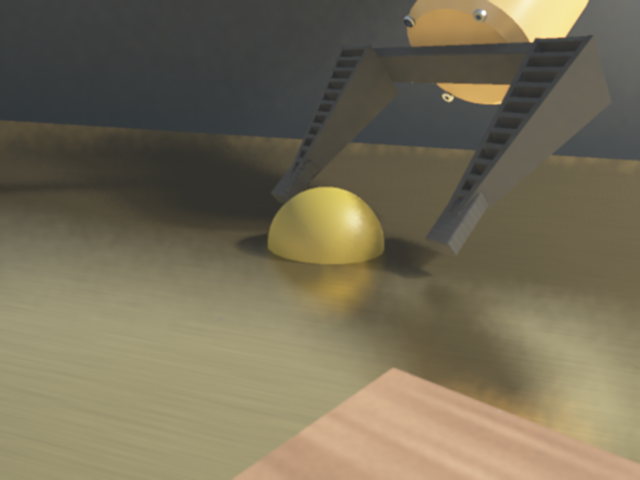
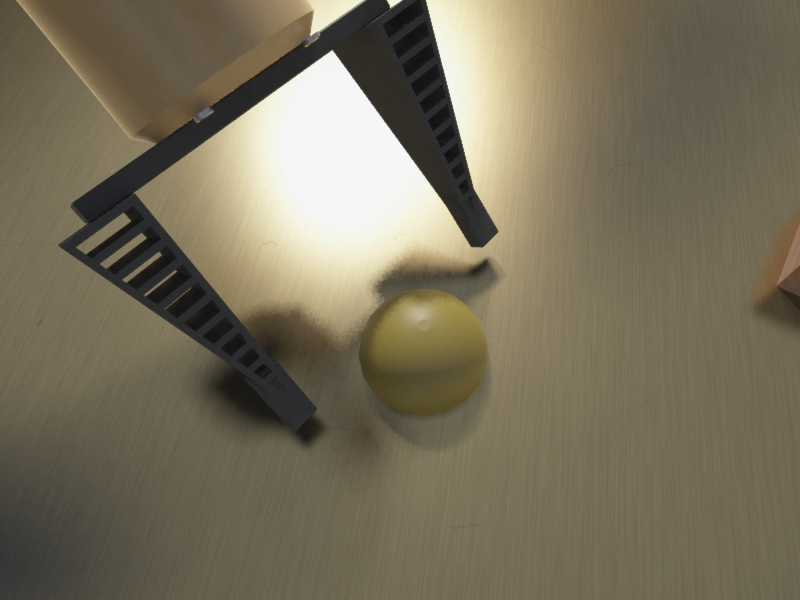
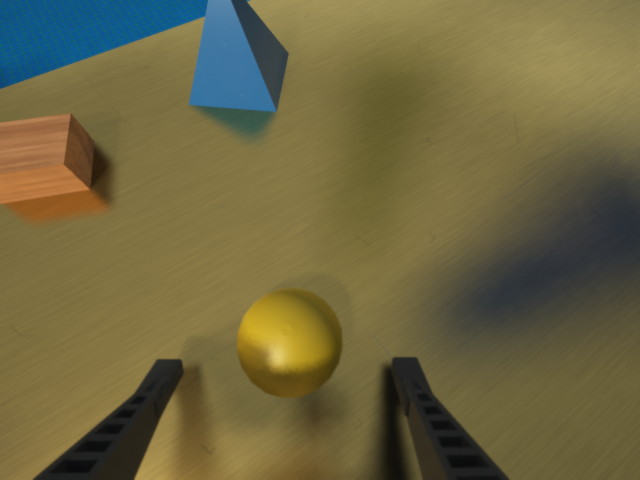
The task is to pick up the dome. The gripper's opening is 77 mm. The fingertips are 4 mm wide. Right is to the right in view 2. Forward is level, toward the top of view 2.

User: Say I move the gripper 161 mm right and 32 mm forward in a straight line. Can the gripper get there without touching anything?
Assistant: No
